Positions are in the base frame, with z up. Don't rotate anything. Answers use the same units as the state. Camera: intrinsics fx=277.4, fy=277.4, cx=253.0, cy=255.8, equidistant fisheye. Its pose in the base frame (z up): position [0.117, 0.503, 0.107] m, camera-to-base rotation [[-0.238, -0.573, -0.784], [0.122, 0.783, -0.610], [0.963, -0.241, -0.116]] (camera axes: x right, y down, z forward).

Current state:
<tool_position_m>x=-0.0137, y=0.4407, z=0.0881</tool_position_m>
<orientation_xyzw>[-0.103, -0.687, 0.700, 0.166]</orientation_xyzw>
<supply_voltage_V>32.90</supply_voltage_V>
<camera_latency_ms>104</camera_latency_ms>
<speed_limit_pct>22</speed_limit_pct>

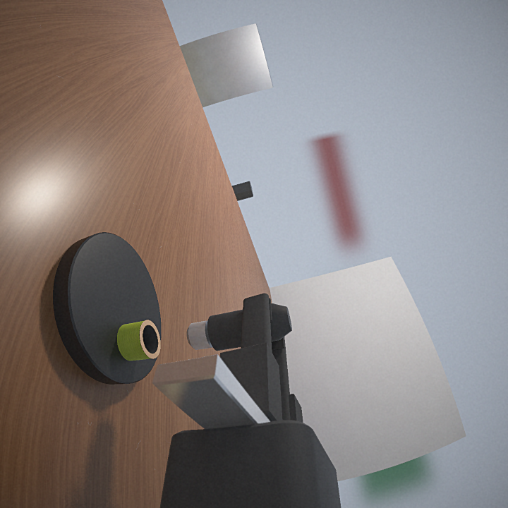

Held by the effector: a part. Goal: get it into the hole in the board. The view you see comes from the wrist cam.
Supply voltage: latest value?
32.90 V
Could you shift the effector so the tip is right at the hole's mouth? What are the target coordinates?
x=-0.0021, y=0.4434, z=0.0696
